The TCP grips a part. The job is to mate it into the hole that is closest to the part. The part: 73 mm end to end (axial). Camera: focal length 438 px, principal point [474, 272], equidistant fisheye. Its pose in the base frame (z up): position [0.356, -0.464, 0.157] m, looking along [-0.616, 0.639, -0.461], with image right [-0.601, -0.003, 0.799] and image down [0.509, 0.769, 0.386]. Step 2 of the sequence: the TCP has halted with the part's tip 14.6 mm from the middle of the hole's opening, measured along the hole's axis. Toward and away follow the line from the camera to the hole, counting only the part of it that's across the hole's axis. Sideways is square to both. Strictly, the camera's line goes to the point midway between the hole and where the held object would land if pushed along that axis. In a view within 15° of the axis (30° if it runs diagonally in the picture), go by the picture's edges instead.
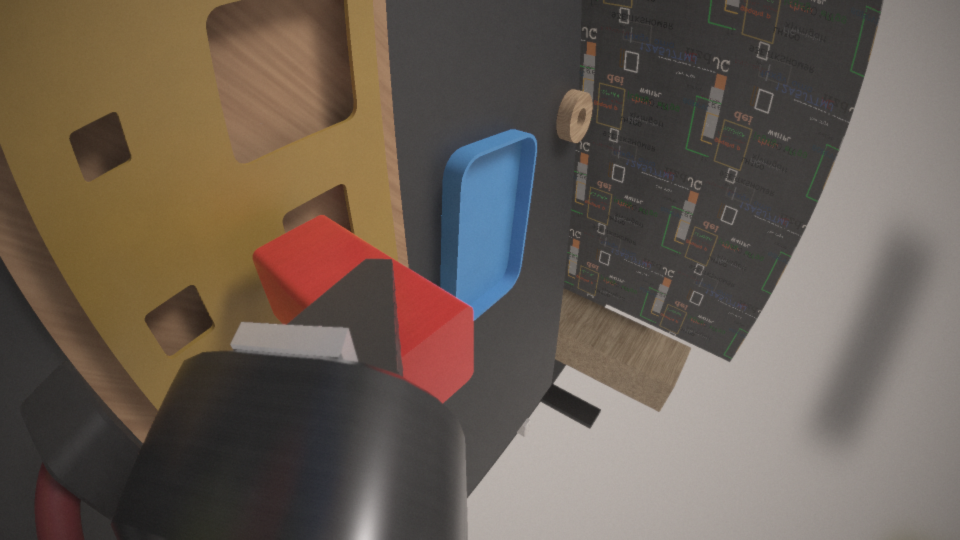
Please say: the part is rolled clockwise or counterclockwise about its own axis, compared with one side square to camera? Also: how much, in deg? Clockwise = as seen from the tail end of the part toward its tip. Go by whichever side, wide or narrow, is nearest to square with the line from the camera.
26° clockwise
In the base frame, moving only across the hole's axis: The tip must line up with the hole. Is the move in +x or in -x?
-x
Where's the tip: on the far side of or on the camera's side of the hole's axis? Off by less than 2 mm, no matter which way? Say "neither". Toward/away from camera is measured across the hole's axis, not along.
Camera's side
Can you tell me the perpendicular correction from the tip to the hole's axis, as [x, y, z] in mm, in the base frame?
[-21.5, 1.7, 0.0]
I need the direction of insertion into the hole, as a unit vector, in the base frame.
[0.00, 0.00, -1.00]
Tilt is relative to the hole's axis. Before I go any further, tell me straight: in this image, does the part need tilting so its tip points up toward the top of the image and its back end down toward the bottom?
No
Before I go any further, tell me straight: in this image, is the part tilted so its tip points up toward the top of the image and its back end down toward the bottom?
Yes
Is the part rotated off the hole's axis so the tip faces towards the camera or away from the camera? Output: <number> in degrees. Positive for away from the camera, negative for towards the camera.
3
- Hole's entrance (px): [321, 231]
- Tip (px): [299, 267]
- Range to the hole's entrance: 18.9 cm
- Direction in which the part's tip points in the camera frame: [-0.75, -0.42, 0.51]
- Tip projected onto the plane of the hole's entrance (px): [279, 253]
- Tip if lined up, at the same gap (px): [342, 243]
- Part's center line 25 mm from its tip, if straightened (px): [340, 295]
